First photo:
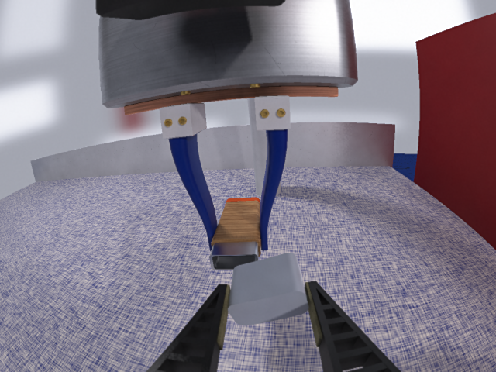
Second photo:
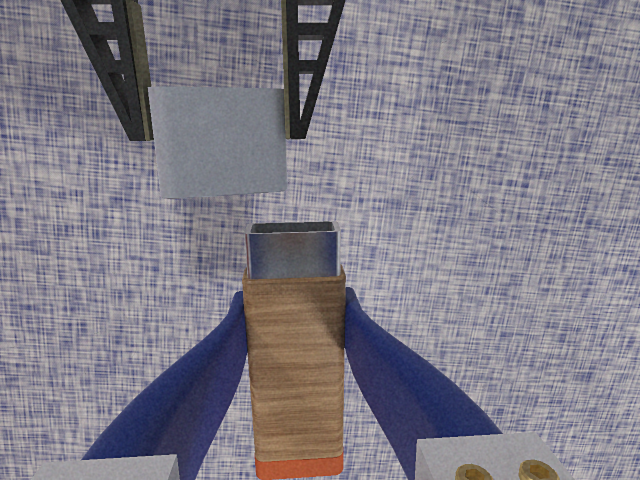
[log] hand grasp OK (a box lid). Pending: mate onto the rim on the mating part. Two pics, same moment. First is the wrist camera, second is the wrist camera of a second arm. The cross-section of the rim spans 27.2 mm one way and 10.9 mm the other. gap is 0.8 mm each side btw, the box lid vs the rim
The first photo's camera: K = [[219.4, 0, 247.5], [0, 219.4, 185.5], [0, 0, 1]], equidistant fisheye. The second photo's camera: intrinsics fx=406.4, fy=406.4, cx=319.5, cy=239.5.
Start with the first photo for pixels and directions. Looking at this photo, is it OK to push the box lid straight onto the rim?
No. Tilt the box lid's back end 3° toward the camera, pivoting on its leading end. Twist it 16° clockwise, as seen from its back end. Shift the box lid 18 mm left and 5 mm away from the camera. Then push it straight on.

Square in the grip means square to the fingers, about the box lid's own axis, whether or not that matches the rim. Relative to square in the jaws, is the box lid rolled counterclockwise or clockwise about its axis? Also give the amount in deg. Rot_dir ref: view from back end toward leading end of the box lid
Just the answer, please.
Counterclockwise, 17°
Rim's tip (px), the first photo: x=233, y=262
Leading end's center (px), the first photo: x=266, y=271
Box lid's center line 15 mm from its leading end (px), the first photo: x=267, y=292
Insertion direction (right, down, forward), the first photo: [0.04, -0.29, 0.96]
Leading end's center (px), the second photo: x=225, y=190
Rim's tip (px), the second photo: x=292, y=227
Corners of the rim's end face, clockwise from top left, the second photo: x=247, y=223, x=337, y=220, x=341, y=231, x=243, y=234
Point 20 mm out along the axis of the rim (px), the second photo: x=290, y=157
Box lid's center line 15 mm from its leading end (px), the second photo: x=220, y=133
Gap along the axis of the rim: 12 mm
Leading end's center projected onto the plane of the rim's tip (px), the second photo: x=228, y=231
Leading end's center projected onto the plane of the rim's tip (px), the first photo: x=266, y=257

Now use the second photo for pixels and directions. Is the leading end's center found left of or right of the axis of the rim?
Left

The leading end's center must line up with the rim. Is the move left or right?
Right

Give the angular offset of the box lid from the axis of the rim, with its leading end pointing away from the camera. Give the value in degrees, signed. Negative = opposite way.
-3

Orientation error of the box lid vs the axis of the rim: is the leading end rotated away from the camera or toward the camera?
Toward
